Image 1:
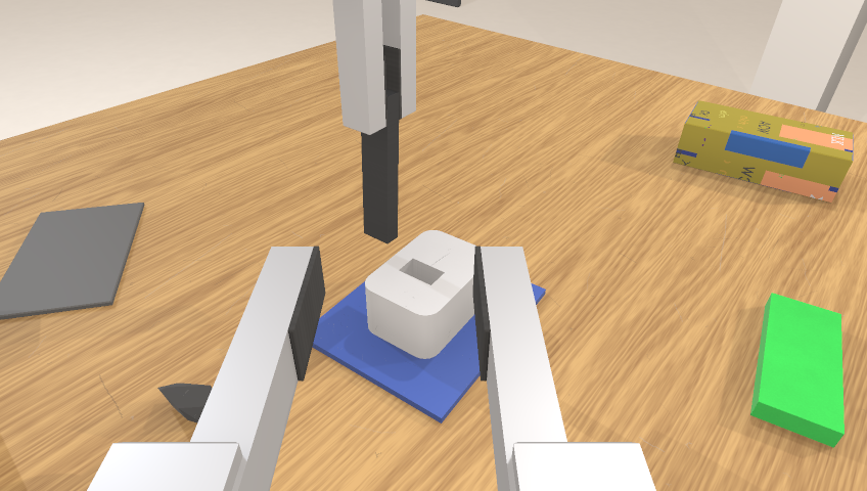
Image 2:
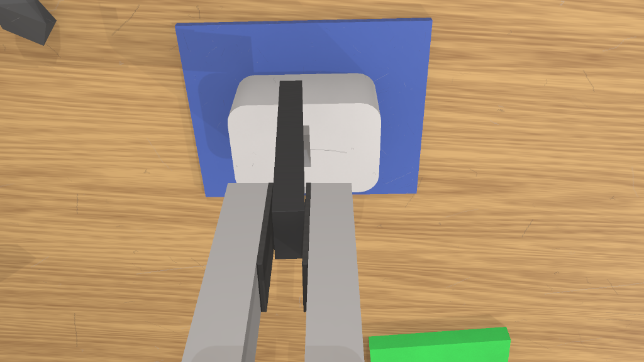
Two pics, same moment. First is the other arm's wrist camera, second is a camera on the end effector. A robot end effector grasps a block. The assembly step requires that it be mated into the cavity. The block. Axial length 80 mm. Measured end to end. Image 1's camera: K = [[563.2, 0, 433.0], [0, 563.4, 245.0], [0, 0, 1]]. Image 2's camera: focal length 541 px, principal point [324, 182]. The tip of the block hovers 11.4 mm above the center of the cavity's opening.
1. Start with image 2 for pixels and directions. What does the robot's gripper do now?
Swing the block's back end 2° left, pivoting on its tip. Shift the block 3 mm right and 27 mm away from the camera. Then push it straight in.
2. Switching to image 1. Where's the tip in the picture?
[380, 235]
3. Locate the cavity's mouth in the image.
[421, 271]
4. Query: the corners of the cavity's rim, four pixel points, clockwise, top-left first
[398, 270], [412, 258], [444, 272], [431, 285]
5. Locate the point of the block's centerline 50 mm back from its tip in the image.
[380, 149]
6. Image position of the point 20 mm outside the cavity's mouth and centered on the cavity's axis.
[421, 240]
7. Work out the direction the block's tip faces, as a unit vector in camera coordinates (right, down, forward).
[-0.05, 0.82, 0.57]
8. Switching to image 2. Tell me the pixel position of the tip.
[291, 100]
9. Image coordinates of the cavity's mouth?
[295, 147]
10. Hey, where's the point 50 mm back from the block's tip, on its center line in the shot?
[290, 173]
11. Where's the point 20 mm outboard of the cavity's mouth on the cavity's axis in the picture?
[292, 172]
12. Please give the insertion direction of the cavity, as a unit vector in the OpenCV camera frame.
[0.00, -0.57, 0.82]
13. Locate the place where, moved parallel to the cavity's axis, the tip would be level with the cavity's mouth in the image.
[293, 87]
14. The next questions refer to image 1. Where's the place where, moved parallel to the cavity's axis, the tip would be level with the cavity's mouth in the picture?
[381, 252]
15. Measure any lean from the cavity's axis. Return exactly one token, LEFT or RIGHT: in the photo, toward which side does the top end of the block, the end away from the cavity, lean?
RIGHT
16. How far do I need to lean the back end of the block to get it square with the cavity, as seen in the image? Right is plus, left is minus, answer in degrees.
-2°
